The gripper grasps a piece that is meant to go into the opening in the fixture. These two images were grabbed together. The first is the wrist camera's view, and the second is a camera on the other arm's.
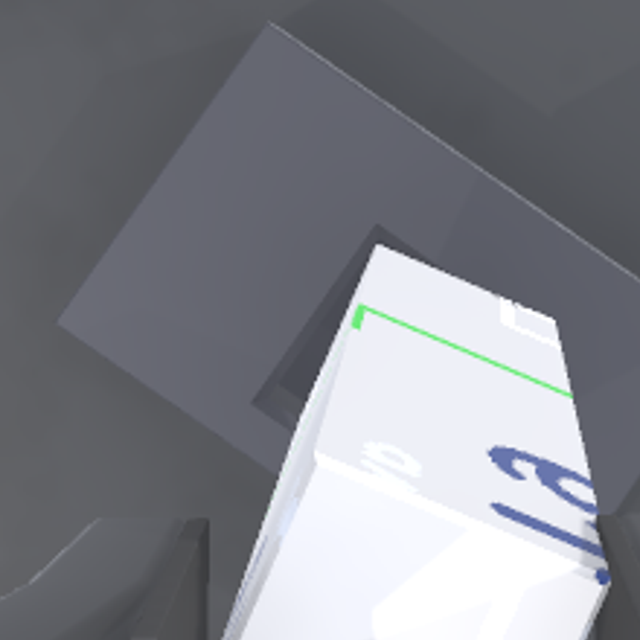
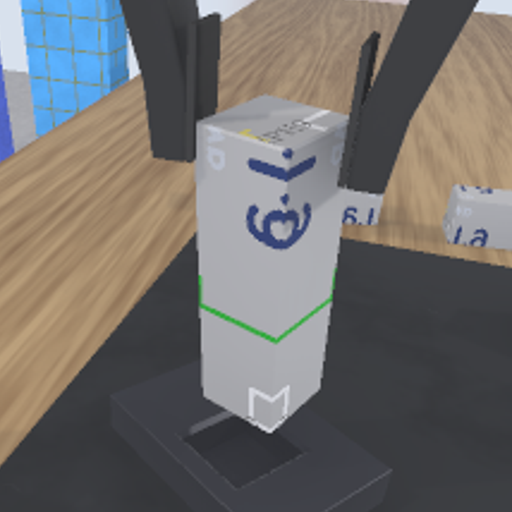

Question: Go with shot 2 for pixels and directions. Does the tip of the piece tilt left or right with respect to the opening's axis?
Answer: Right
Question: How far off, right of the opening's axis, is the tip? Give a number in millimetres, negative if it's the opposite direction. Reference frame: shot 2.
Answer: 4
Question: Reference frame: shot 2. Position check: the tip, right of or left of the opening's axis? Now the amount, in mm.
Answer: Right, 4 mm
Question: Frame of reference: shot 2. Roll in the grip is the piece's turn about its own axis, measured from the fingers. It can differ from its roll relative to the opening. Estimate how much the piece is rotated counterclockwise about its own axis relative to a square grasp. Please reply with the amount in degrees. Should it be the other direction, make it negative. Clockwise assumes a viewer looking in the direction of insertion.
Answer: -23
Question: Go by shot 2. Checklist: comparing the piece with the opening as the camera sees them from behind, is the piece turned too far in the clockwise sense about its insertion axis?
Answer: No
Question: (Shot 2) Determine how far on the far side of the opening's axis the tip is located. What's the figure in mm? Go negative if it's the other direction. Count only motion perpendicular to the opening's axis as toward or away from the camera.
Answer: 4
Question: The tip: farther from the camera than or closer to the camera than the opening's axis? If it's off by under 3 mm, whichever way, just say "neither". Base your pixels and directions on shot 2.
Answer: Farther
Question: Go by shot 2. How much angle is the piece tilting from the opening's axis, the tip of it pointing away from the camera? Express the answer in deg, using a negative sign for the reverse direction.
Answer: 4
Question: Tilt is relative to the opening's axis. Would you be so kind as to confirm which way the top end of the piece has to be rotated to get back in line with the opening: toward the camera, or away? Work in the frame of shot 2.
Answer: Away
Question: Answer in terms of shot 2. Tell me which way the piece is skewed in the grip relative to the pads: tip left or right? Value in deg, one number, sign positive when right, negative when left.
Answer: 2
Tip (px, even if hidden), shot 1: (427, 368)
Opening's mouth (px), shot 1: (402, 374)
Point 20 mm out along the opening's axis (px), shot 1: (402, 405)
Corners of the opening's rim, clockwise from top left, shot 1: (379, 239), (537, 349), (426, 511), (266, 400)
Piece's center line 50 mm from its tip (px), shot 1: (414, 505)
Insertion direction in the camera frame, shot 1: [-0.05, 0.02, 1.00]
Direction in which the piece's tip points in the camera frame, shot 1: [-0.01, -0.06, 1.00]
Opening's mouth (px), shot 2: (243, 442)
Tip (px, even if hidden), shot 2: (261, 393)
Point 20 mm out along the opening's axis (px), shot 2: (248, 394)
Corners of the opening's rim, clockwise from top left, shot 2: (182, 434), (248, 404), (304, 449), (237, 485)
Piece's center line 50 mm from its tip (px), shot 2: (268, 253)
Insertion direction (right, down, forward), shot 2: [-0.06, 0.77, 0.64]
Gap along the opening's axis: 18 mm
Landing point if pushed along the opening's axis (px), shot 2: (256, 435)
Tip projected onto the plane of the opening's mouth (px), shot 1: (425, 343)
